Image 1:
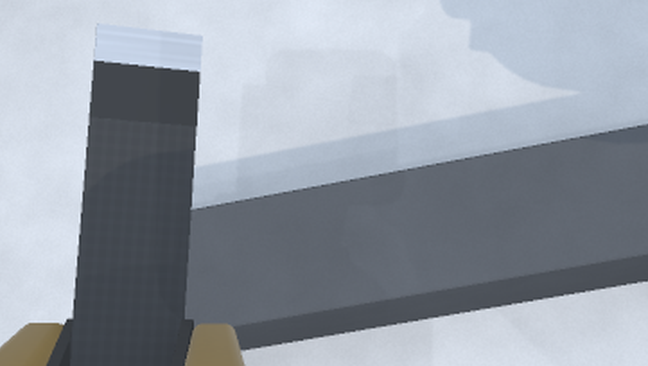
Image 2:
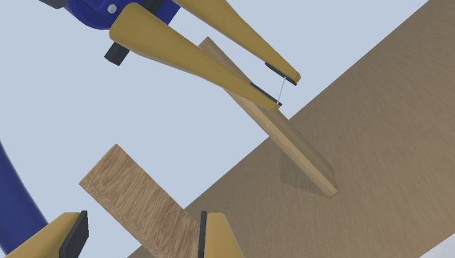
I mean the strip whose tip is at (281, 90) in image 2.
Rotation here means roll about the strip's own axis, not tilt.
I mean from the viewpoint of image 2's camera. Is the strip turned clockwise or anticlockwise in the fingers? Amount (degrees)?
20° anticlockwise

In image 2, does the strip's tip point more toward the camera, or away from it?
Toward

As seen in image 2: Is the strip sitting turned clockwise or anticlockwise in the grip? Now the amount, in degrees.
20° anticlockwise

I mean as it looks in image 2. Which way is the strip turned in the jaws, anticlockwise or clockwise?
Anticlockwise

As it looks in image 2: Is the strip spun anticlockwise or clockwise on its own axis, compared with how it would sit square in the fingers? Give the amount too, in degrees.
20° anticlockwise
